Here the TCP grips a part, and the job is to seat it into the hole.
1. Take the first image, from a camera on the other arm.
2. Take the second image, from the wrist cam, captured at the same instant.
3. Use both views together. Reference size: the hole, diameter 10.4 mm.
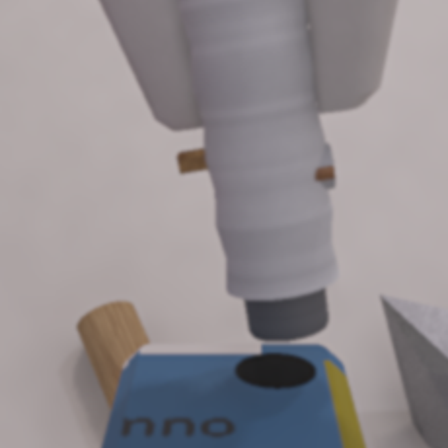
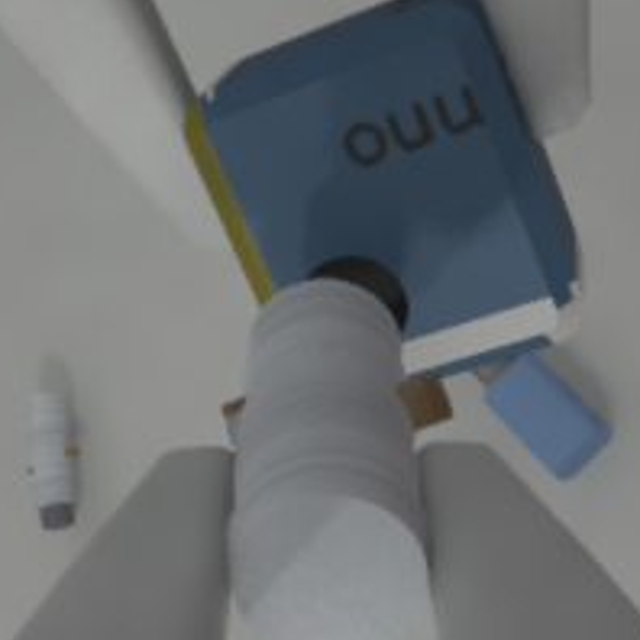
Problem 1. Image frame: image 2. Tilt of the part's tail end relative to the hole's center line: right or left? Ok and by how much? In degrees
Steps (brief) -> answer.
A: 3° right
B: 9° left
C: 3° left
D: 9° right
Tip at (323, 325)
30 mm back along its center line: (327, 495)
If it were straight, that would be at (254, 492)
The difference has a component of 68.6 px right
At about 14.23 px/mm, that's 68.6 / 14.23 = 4.8 mm
Its tail end leans asin(4.8 / 30) = 9° that way, so its tip points left
Answer: D
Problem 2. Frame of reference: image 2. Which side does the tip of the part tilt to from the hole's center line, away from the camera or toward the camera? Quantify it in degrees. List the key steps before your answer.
Tip at (323, 325)
30 mm back along its center line: (327, 495)
If it were straight, that would be at (254, 492)
The difference has a component of 20.5 px toward the camera
At about 12.12 px/mm, that's 20.5 / 12.12 = 1.7 mm
Its tail end leans asin(1.7 / 30) = 3° that way, so its tip points away from the camera
Answer: 3° away
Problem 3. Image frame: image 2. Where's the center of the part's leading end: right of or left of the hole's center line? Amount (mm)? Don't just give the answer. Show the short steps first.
Tip at (323, 325), hole at (353, 307)
Gap along the axis ≈ 6.5 mm
Pushed straight in, it lands at (333, 298)
Its miss has a component of 21.9 px left
Scale that way ≈ 10.58 px/mm
Offset = 21.9 / 10.58 = 2.1 mm
Answer: 2.1 mm left
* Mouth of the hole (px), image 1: (275, 370)
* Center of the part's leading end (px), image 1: (289, 327)
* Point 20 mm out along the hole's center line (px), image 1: (279, 214)
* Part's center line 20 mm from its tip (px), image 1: (265, 159)
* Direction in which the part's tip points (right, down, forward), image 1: [0.16, 0.90, 0.40]
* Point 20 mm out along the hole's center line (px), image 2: (319, 401)
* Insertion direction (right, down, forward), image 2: [0.19, -0.38, 0.91]
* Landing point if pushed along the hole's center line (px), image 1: (287, 375)
